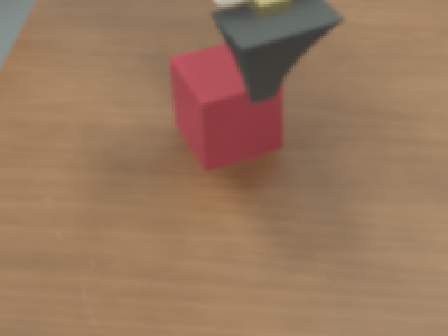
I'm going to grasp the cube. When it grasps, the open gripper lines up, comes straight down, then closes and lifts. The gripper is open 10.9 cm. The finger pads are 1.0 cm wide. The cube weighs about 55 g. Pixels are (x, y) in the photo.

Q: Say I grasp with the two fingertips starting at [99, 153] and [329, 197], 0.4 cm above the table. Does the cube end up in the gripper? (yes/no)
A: no
